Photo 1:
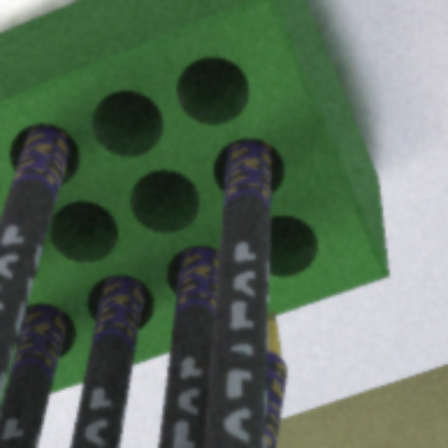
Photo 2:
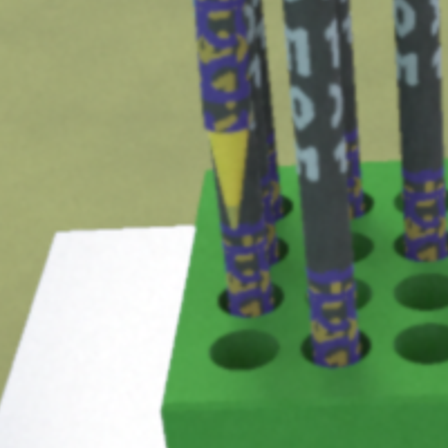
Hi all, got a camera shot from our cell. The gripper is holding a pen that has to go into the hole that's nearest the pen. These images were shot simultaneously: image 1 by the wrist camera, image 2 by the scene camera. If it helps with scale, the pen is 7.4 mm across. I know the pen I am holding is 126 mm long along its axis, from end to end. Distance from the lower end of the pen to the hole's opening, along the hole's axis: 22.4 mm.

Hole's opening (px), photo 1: (283, 246)
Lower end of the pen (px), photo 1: (273, 312)
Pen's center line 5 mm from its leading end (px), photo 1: (270, 328)
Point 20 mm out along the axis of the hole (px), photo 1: (282, 305)
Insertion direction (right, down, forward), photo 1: [0.06, -0.51, 0.86]
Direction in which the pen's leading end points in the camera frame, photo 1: [0.14, -0.50, 0.85]
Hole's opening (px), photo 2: (244, 349)
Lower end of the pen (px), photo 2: (234, 228)
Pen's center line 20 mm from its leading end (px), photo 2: (226, 109)
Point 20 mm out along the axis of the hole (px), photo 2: (231, 245)
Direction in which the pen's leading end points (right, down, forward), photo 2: [0.05, 0.87, 0.49]
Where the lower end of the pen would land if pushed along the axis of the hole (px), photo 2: (248, 345)
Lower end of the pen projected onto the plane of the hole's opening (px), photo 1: (274, 246)
